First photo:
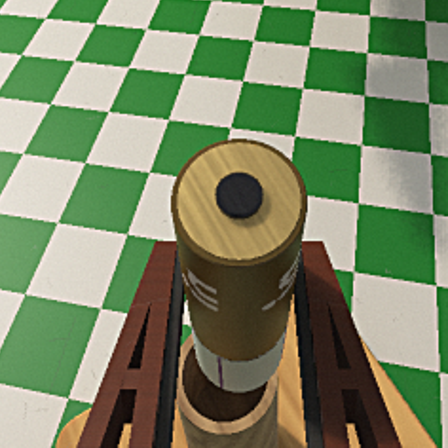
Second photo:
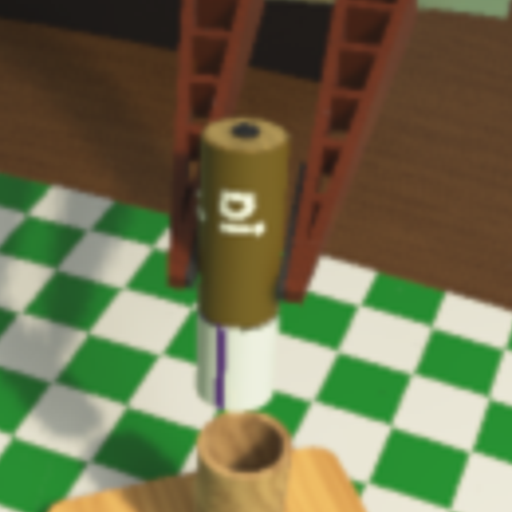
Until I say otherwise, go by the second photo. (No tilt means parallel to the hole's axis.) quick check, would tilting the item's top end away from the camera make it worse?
yes
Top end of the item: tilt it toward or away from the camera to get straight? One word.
toward
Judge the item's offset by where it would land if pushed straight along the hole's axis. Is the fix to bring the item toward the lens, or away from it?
Toward the lens, 1 mm.
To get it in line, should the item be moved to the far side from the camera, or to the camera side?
To the camera side, 1 mm.
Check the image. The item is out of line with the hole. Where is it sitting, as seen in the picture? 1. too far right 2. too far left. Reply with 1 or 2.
2
